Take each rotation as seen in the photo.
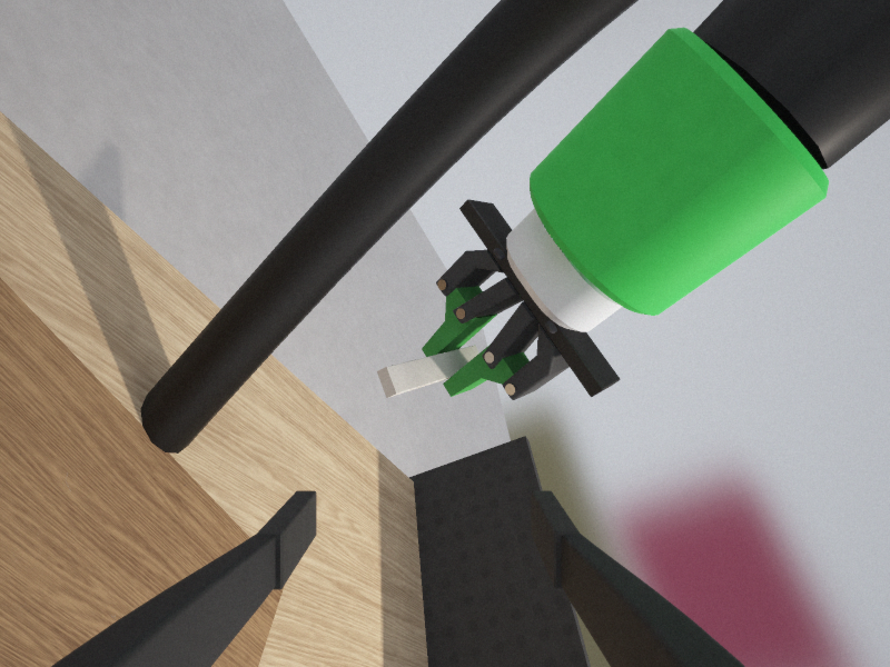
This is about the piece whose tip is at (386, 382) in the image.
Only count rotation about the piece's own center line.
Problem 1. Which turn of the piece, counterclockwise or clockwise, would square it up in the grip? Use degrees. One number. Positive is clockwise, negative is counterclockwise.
-14

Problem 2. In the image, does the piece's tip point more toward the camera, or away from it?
Toward

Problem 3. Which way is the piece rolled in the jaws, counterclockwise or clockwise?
Clockwise
